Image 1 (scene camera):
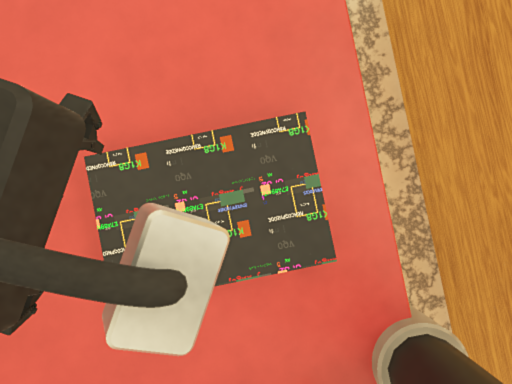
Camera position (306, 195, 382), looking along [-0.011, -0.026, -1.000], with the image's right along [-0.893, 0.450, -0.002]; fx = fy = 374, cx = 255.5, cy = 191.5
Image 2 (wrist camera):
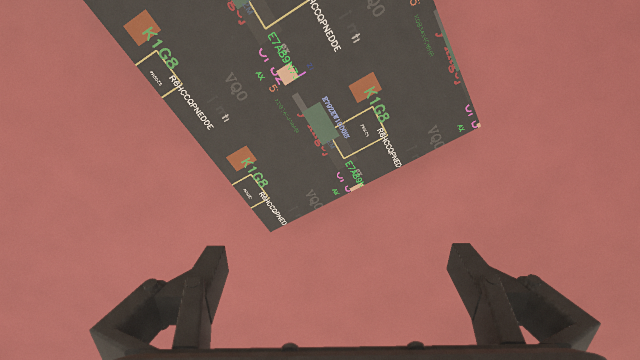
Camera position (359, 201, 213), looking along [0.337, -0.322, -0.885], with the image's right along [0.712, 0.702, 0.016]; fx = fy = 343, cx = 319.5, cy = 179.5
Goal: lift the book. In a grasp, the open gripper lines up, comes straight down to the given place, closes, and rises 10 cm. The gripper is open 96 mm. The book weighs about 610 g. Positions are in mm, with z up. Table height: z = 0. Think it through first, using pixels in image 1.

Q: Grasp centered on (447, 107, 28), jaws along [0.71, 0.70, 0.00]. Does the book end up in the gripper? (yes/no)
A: Open fingertips: (65, 235) and (99, 139)
Their height above the table: 28 mm
Way in: clear.
Between the pads: nothing. They close 4 mm short of it.
Answer: no
